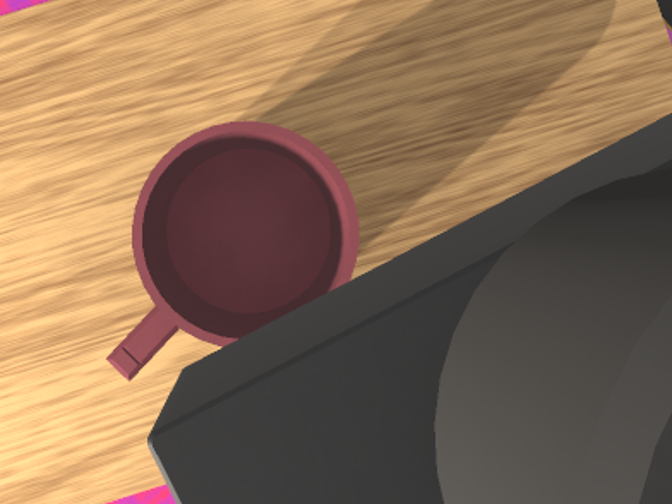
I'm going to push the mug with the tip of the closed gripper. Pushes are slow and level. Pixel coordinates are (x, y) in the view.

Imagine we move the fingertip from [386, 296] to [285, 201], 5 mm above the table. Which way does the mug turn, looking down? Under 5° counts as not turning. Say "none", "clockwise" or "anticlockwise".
anticlockwise
